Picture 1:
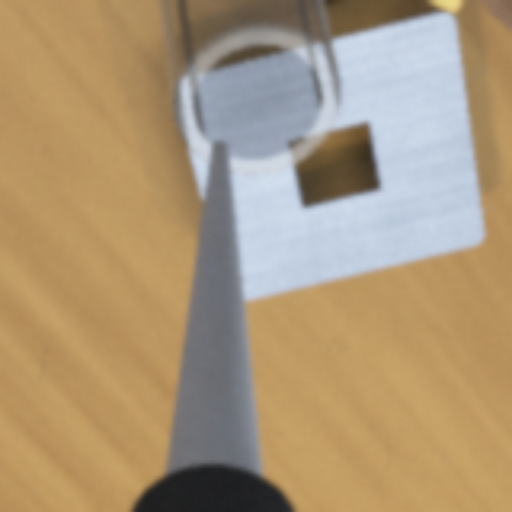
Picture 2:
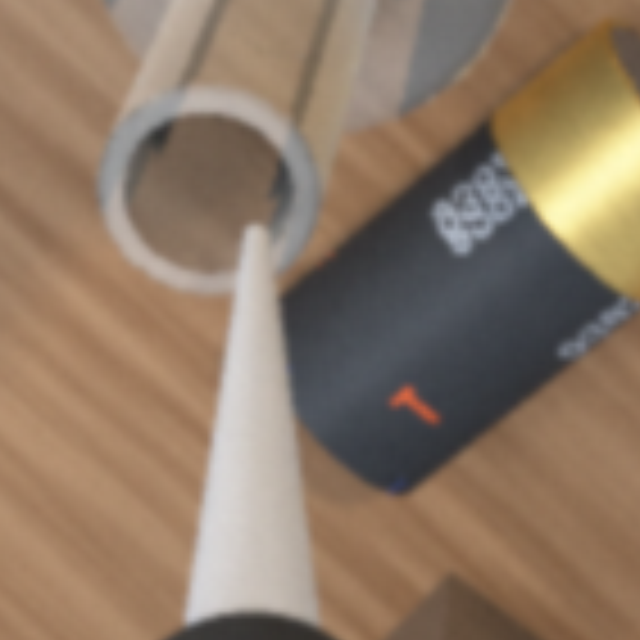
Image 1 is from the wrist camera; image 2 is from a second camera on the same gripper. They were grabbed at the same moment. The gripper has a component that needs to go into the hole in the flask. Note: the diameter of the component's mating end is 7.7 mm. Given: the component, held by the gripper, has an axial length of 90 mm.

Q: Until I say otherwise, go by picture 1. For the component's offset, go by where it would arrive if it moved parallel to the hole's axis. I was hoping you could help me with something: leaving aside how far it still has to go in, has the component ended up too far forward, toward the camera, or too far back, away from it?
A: forward
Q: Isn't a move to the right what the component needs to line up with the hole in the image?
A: Yes
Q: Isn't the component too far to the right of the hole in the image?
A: No
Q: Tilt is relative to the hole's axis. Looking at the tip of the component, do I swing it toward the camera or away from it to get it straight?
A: Toward
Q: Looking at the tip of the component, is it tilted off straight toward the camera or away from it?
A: Away
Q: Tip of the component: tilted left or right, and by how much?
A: Right by 5.1°
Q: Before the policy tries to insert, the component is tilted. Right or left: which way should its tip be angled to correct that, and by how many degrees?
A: Left, 5.1 degrees
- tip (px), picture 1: (220, 149)
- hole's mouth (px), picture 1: (258, 103)
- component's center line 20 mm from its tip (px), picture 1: (217, 280)
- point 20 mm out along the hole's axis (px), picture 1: (283, 249)
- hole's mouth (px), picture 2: (208, 194)
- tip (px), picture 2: (257, 235)
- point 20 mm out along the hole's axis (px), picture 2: (166, 311)
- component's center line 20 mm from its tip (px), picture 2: (255, 392)
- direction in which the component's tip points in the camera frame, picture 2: [0.03, -0.55, 0.83]
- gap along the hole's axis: 0.0065 m
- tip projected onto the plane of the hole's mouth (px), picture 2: (268, 199)
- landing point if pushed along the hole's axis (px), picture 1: (212, 103)
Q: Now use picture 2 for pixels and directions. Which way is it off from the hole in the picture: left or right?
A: Right
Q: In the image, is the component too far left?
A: No
